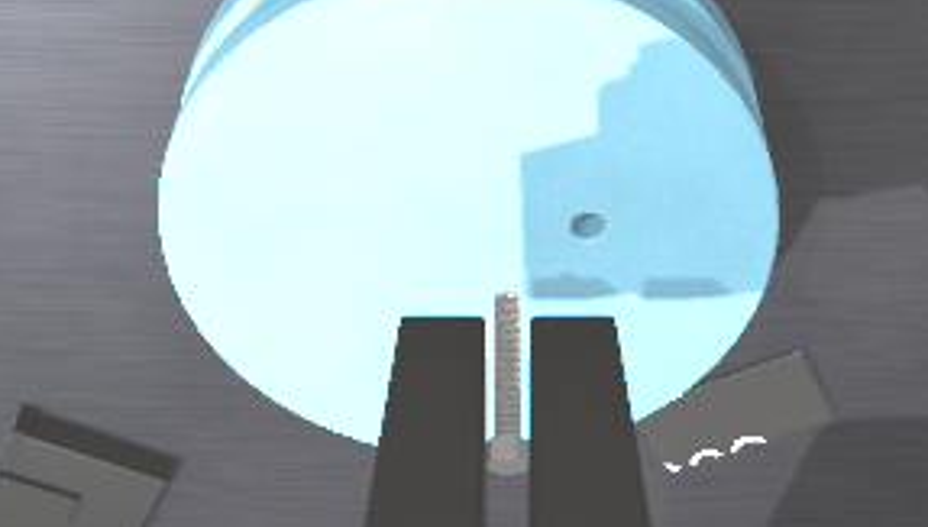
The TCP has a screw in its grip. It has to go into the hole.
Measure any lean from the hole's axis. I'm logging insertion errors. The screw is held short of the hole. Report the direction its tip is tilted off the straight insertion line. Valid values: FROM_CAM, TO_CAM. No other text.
TO_CAM

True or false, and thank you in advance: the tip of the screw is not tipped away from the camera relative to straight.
True

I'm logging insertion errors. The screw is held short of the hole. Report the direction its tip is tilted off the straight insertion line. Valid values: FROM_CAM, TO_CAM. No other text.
TO_CAM

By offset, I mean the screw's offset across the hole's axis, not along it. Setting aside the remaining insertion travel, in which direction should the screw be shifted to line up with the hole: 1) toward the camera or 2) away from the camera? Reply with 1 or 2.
2

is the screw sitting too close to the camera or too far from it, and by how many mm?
too close to the camera, 1.6 mm

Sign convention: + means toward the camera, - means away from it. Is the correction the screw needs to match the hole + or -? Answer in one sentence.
The correction is -.

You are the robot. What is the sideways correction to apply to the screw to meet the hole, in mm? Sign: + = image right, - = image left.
+10.0 mm

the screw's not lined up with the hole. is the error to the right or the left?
to the left

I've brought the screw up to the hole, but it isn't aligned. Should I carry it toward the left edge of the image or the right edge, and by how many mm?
The right edge, 10.0 mm
